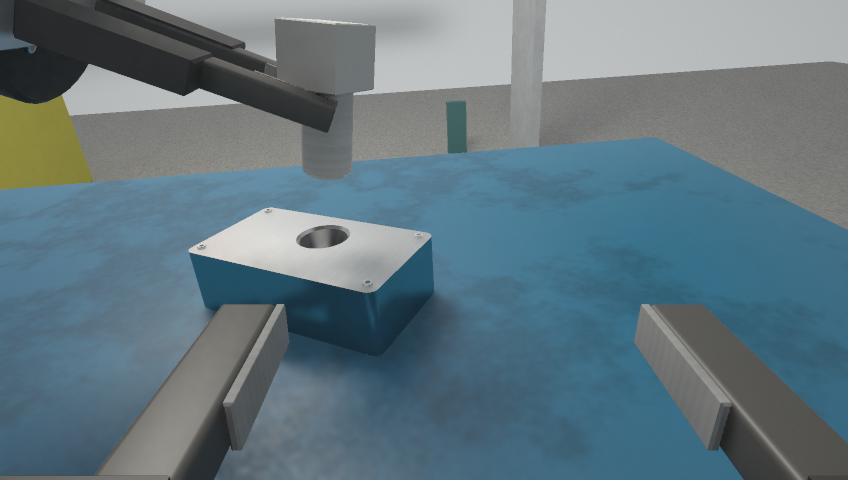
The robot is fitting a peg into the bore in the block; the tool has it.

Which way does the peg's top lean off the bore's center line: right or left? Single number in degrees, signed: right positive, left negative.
8
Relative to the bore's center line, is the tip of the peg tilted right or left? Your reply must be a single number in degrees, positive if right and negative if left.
-8
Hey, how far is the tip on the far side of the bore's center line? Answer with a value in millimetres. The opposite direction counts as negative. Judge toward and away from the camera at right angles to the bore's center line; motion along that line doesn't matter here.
-6.0
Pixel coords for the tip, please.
[327, 173]
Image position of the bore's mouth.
[323, 236]
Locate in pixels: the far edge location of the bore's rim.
[322, 226]
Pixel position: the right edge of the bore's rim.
[347, 232]
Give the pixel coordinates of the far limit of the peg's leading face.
[326, 168]
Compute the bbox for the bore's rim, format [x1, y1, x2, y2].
[299, 226, 347, 247]
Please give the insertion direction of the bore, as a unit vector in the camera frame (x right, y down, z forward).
[0.05, 0.89, 0.44]
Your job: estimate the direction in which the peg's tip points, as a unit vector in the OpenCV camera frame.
[-0.08, 0.91, 0.41]
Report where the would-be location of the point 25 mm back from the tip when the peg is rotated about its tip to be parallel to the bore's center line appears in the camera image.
[319, 116]
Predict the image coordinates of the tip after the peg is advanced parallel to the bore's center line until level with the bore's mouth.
[336, 239]
